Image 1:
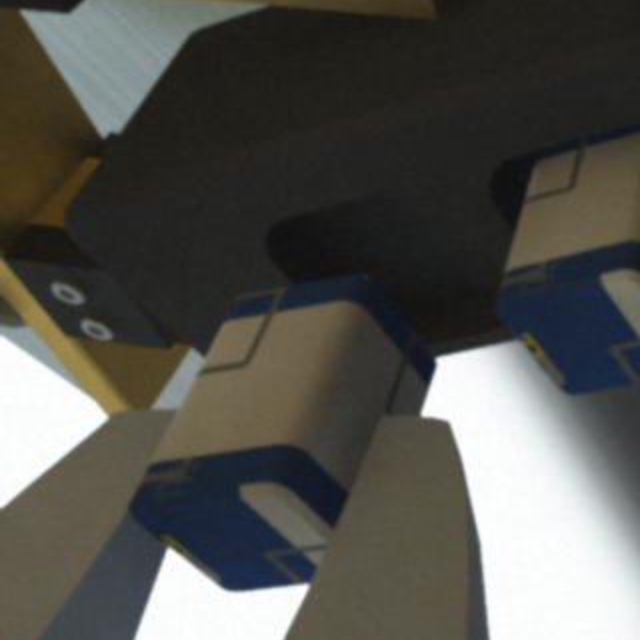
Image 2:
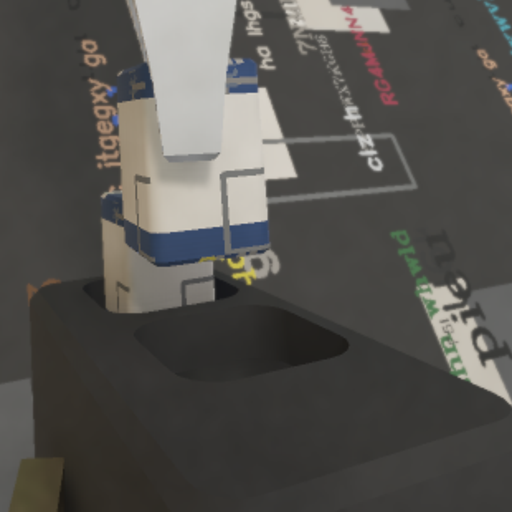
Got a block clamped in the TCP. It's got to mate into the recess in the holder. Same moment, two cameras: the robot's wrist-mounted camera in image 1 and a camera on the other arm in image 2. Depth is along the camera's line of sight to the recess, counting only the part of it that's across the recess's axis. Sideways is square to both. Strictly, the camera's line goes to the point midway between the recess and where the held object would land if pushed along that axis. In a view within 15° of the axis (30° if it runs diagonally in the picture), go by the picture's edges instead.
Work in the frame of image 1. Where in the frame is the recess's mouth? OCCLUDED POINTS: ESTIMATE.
[396, 277]

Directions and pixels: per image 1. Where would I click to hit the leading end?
[341, 330]

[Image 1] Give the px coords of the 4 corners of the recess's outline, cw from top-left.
[241, 230], [429, 179], [539, 319], [368, 359]

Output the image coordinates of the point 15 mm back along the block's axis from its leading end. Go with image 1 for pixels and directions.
[281, 470]

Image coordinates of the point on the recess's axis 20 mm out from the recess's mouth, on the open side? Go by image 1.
[332, 444]

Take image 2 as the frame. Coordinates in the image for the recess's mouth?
[235, 337]

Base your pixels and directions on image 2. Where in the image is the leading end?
[194, 249]

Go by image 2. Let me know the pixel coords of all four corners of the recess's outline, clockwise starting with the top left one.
[122, 326], [266, 300], [370, 349], [191, 390]

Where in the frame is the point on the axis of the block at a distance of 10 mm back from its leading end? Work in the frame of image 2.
[188, 163]

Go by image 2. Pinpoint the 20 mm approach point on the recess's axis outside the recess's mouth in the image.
[224, 166]

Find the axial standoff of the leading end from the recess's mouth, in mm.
10.6

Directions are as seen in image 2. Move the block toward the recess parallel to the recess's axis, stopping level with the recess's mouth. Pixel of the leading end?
[199, 342]

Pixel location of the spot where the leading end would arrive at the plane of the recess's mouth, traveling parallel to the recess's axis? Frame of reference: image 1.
[375, 247]

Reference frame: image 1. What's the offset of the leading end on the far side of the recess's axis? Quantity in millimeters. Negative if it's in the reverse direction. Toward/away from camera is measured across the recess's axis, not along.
-3.5

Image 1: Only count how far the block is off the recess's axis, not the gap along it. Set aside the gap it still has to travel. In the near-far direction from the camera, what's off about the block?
It's too near the camera.

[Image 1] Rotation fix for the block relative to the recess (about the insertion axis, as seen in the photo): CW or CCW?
CCW

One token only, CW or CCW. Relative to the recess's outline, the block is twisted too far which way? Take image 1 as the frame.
CW

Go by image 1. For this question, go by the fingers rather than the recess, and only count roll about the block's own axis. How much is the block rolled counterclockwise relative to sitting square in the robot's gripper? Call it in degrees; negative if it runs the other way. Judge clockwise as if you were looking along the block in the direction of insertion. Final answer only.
17

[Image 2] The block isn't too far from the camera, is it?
No, it isn't.
